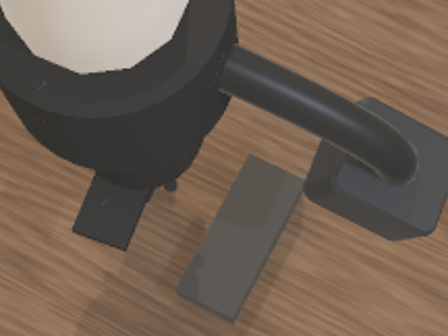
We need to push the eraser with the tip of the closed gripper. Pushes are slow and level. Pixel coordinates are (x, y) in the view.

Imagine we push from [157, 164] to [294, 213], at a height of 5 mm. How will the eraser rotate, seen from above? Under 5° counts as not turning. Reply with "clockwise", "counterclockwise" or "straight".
clockwise
